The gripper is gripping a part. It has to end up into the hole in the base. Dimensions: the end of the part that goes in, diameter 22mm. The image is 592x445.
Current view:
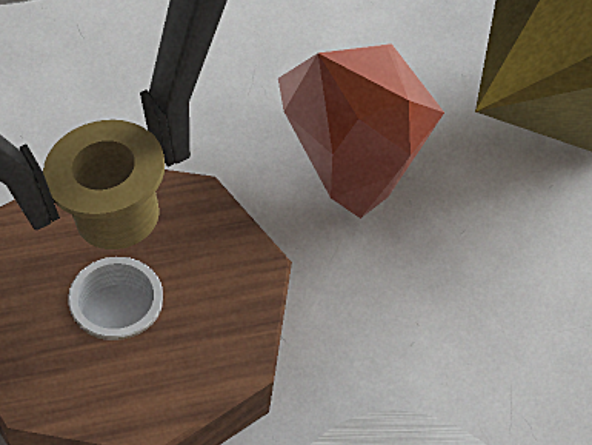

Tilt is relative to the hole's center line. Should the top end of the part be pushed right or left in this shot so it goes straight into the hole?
Right.
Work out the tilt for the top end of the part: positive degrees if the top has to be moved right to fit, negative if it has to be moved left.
+6°
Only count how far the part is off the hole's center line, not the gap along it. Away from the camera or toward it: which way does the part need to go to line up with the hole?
toward
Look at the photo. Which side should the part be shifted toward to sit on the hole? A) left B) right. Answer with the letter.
A
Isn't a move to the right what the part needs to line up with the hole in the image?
No
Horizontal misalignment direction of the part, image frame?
right
